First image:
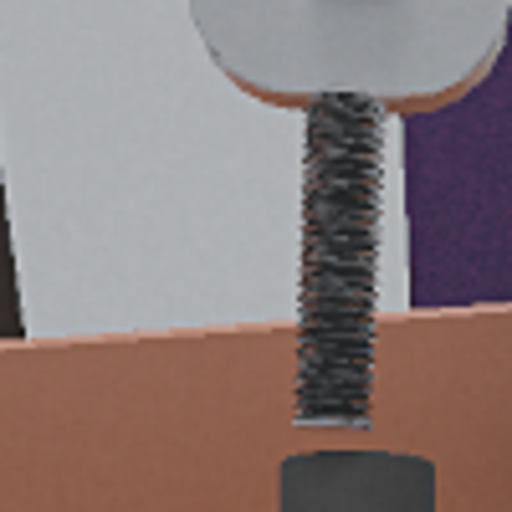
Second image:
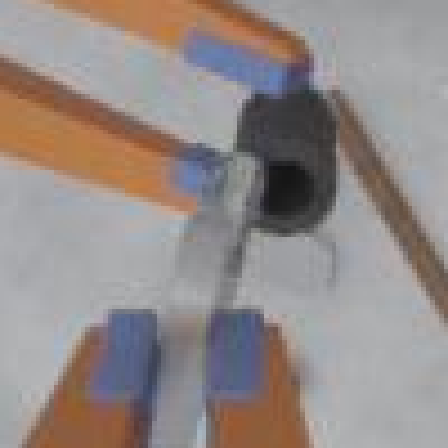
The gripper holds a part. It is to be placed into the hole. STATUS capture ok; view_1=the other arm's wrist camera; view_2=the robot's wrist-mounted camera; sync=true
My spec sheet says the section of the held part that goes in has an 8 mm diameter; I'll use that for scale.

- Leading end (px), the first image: (332, 429)
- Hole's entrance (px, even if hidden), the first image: (357, 462)
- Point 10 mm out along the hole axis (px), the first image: (357, 363)
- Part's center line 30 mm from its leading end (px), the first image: (345, 111)
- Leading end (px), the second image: (237, 176)
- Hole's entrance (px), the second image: (282, 189)
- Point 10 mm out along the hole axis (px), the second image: (280, 220)
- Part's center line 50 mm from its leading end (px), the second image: (178, 379)
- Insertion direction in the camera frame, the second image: [0.03, -0.52, 0.86]
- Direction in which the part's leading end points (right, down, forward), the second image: [0.10, -0.54, 0.83]
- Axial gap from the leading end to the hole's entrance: 2 mm
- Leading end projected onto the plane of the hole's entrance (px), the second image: (238, 169)
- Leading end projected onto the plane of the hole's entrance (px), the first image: (332, 451)

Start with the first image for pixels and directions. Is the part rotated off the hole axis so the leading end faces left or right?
Left

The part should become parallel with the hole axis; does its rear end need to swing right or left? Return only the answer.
Left

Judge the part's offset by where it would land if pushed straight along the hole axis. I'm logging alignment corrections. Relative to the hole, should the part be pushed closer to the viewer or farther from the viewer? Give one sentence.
It should be pushed farther from the viewer.

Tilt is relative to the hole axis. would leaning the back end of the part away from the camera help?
yes
